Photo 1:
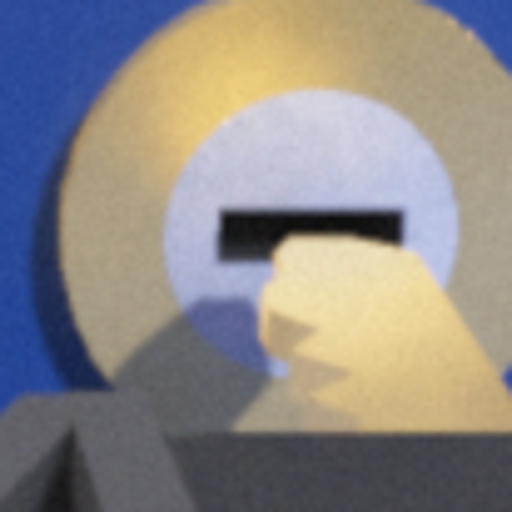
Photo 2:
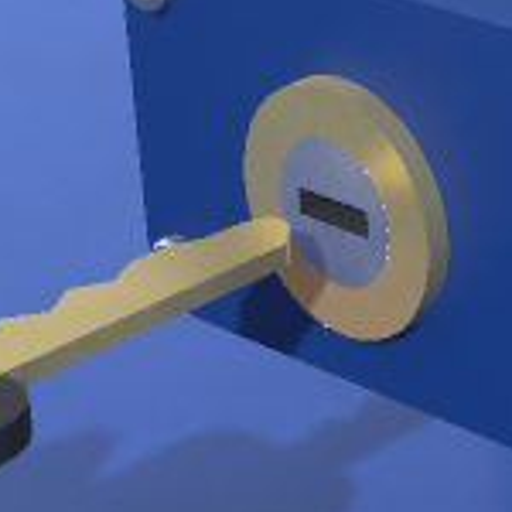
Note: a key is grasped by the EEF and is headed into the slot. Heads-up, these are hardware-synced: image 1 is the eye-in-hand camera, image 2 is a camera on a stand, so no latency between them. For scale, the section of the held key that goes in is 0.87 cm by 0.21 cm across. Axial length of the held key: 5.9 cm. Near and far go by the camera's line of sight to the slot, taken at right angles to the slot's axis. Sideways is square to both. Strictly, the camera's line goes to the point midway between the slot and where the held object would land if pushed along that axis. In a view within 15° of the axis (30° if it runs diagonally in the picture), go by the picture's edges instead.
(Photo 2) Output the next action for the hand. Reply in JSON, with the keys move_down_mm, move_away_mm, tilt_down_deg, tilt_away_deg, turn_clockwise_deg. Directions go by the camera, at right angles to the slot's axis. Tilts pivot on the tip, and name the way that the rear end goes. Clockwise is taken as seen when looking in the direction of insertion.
{"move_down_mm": 0.5, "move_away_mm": -0.3, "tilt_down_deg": 0, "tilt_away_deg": 0, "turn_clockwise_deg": 0}
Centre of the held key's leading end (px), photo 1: (315, 258)
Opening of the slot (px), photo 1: (310, 236)
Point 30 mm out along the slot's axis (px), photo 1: (405, 408)
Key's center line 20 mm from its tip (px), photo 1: (377, 373)
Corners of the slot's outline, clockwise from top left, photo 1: (218, 208), (405, 208), (402, 264), (216, 264)
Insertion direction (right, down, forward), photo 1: [0.00, -0.34, 0.94]
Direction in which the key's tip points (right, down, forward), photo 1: [0.00, -0.34, 0.94]
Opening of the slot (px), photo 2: (333, 212)
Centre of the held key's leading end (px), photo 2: (280, 230)
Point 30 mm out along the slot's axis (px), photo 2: (62, 335)
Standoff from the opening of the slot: 5.8 mm
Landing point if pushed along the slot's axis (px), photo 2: (329, 208)
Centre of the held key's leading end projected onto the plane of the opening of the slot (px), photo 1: (300, 230)
